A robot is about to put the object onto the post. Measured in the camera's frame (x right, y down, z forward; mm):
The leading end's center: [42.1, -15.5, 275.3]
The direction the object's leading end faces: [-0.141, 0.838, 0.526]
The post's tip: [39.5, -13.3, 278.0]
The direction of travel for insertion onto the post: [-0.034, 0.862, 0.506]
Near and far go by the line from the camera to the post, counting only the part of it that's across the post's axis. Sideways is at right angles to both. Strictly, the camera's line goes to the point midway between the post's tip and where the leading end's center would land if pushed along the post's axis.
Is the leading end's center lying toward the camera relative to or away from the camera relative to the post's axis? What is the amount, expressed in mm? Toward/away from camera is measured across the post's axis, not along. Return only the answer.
Toward, 0.7 mm
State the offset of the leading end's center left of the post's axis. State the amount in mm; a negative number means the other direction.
-2.6
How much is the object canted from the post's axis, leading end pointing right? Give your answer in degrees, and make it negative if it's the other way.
-6.3
